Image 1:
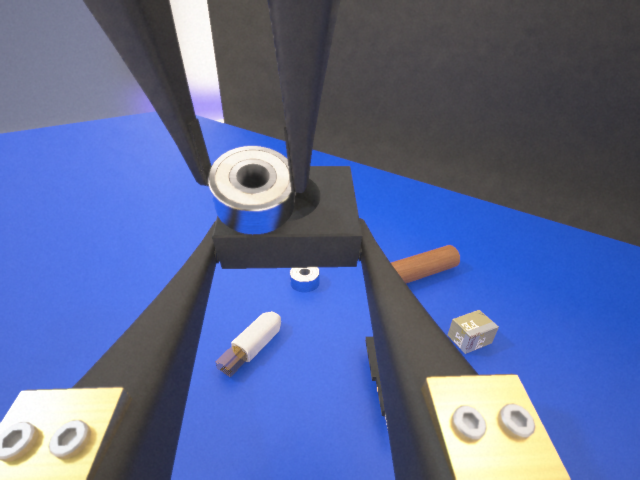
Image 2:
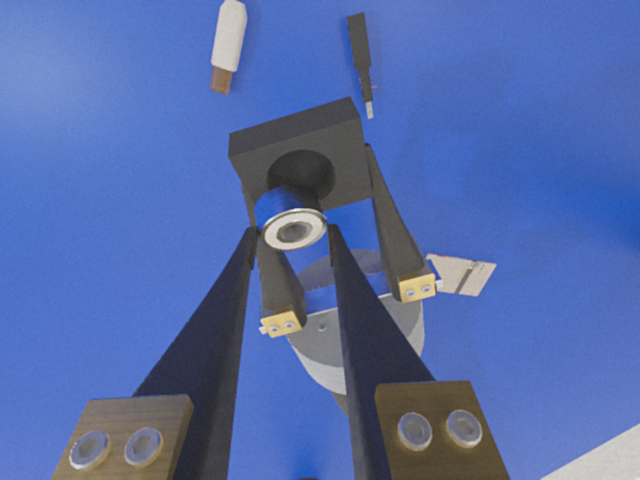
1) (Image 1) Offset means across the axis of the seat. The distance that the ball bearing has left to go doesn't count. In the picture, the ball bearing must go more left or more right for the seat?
More right
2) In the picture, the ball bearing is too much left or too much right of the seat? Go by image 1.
Too much left
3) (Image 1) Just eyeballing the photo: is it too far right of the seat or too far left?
It's too far left.
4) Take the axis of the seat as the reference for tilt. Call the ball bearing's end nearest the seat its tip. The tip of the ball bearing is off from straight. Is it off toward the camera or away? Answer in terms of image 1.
away
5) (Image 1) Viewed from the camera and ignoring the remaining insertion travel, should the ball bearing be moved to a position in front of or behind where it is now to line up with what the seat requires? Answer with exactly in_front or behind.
behind
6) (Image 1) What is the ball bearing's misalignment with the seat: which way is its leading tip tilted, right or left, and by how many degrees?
Left, 3 degrees
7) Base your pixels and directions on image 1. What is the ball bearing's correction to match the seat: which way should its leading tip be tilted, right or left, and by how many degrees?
Right, 3 degrees
